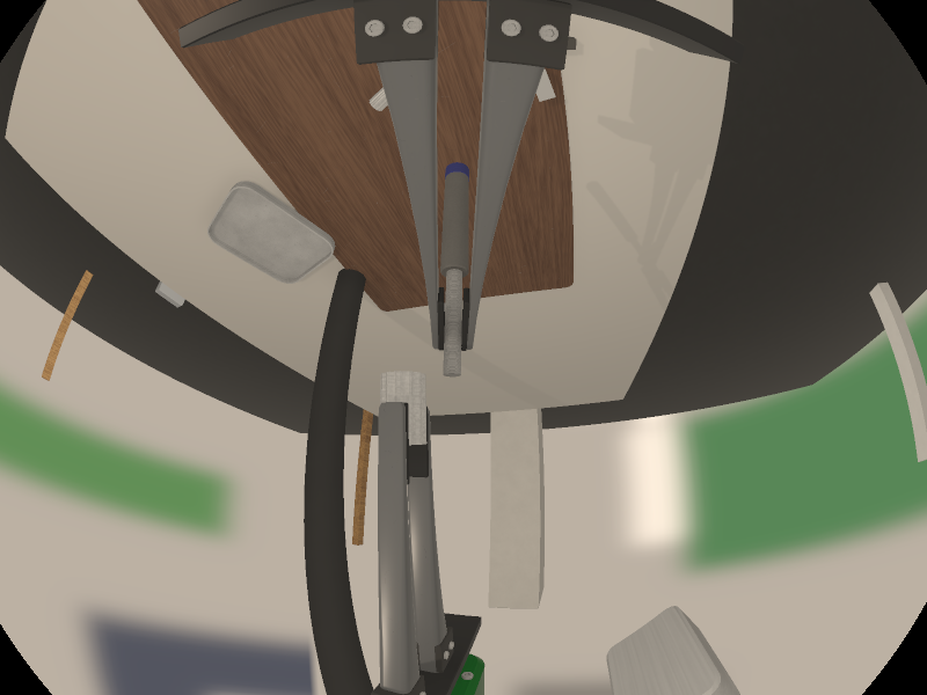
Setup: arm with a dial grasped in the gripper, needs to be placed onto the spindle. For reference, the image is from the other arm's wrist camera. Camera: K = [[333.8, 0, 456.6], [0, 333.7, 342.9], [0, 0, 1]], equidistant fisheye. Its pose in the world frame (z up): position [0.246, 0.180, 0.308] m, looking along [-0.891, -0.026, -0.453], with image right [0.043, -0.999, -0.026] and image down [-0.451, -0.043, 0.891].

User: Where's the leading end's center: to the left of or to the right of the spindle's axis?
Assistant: left
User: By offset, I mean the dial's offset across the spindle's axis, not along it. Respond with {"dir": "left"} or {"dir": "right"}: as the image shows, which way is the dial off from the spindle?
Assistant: {"dir": "left"}
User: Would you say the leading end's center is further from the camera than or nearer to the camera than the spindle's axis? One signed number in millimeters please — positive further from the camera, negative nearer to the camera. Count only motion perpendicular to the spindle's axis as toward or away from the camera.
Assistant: -10
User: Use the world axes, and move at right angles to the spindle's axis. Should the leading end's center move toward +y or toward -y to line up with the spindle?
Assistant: -y
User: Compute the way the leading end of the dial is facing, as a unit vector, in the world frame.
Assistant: [0.21, 0.06, -0.98]
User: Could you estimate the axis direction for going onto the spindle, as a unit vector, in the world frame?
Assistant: [0.17, 0.01, -0.99]
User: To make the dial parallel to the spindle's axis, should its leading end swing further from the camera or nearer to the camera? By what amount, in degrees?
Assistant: 2 degrees further
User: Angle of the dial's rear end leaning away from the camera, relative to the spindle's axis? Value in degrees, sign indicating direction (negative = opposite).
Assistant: 2
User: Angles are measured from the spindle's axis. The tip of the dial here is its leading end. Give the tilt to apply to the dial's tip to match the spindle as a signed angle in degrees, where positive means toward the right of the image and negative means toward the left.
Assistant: +3°
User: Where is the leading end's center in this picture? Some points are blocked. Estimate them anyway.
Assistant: (403, 374)
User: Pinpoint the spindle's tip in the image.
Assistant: (452, 375)
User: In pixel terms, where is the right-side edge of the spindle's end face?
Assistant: (460, 375)
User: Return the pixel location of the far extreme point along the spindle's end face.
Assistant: (451, 376)
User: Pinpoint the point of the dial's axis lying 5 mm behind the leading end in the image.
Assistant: (403, 389)
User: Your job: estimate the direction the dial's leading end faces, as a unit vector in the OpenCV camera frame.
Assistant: [-0.02, -0.97, 0.25]
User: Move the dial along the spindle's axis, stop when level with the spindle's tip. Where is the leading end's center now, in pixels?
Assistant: (403, 366)
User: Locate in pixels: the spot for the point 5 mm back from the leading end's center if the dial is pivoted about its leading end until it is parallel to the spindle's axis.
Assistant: (402, 389)
